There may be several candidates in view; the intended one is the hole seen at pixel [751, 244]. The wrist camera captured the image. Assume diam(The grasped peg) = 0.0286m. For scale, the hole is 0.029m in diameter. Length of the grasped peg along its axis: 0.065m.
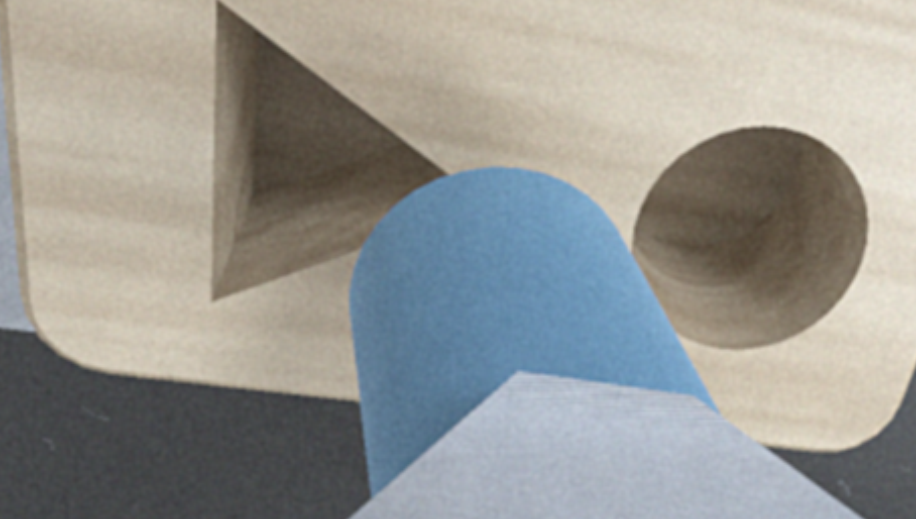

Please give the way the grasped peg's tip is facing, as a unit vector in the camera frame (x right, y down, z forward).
[-0.26, -0.58, 0.77]

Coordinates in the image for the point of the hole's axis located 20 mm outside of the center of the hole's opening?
x=791, y=323

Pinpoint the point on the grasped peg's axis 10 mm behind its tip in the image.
x=508, y=342

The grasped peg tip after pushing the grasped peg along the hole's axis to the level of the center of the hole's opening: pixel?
x=488, y=224

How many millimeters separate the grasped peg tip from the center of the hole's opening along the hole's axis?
17 mm

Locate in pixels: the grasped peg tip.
x=492, y=292

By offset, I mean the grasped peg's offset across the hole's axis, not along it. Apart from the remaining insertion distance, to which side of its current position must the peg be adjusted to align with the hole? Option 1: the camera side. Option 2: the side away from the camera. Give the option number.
2

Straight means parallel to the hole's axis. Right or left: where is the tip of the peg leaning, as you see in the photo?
left

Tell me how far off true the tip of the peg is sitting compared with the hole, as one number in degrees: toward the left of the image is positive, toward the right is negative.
6°

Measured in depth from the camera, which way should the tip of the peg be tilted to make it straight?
Away from the camera

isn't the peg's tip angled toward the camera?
yes
